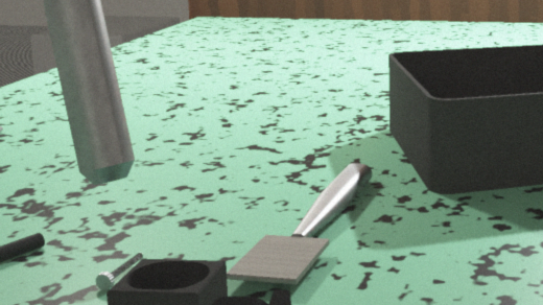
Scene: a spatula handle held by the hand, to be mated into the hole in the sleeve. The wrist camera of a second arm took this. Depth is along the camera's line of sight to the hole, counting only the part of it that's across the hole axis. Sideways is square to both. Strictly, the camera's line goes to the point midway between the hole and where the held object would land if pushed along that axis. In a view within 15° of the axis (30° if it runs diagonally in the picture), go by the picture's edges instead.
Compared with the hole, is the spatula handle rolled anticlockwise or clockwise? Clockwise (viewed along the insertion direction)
Clockwise
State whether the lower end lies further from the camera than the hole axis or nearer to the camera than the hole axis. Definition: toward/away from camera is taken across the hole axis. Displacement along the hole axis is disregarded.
Further
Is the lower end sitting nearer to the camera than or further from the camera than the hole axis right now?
Further
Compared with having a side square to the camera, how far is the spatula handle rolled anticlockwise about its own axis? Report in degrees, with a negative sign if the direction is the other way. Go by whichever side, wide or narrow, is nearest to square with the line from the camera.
26.8
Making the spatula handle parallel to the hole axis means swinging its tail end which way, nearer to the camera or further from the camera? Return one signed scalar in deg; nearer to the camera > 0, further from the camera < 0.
15.7
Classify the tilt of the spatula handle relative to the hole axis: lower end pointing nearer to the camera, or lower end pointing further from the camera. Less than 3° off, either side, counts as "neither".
Nearer
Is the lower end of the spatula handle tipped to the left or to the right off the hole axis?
Right
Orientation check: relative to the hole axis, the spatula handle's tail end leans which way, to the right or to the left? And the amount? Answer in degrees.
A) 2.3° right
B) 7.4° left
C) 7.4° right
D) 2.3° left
B
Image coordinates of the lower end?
(110, 181)
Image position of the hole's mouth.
(168, 274)
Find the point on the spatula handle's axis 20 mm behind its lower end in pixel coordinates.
(94, 105)
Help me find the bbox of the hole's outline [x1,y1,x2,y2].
[126, 261, 209, 289]
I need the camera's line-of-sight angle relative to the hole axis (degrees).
65.3°
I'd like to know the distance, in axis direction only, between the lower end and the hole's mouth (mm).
25.7 mm
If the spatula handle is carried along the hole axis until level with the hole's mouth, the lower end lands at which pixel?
(117, 274)
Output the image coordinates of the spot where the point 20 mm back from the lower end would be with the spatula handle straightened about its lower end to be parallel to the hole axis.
(104, 105)
